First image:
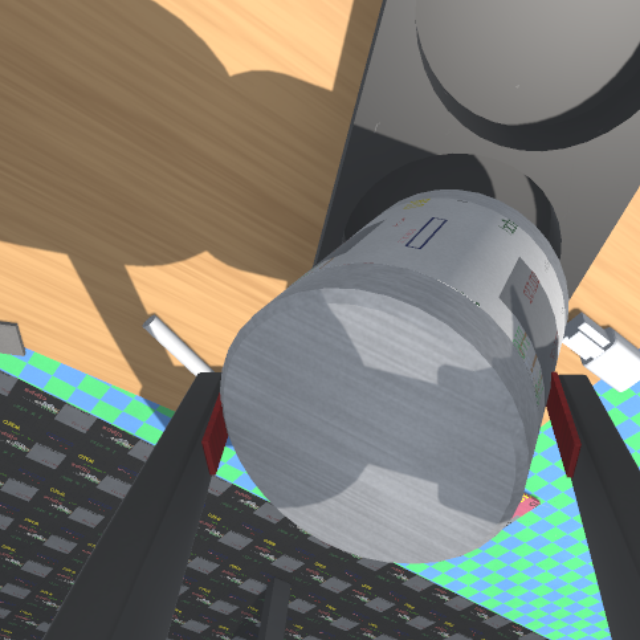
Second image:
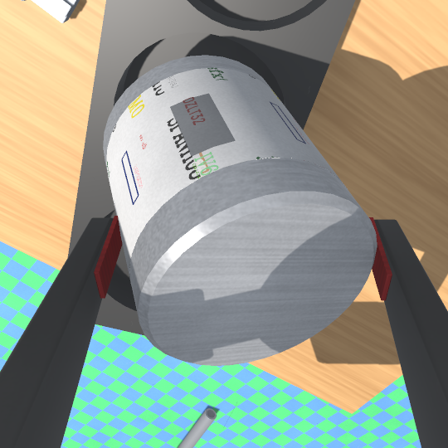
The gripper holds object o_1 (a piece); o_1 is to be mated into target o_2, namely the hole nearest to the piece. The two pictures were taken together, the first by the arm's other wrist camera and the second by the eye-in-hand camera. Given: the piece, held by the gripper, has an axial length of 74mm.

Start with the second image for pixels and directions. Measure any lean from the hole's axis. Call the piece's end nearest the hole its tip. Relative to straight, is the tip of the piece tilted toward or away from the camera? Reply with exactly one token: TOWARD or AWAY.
TOWARD
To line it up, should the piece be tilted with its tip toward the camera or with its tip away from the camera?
Tilt it 5.9° with its tip away from the camera.
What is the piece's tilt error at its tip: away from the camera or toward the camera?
The tip is off by 5.9° toward the camera.
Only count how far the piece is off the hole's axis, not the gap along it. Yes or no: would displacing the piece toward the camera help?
No
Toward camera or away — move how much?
1.2 mm away from the camera.
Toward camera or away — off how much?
1.2 mm toward the camera.
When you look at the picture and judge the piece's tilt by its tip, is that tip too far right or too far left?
The tip is too far left.
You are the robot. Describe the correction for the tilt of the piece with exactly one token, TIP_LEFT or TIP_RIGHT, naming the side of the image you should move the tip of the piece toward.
TIP_RIGHT
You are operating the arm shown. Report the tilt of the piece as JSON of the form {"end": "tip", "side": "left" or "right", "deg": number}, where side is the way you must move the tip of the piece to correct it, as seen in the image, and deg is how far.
{"end": "tip", "side": "right", "deg": 21.1}
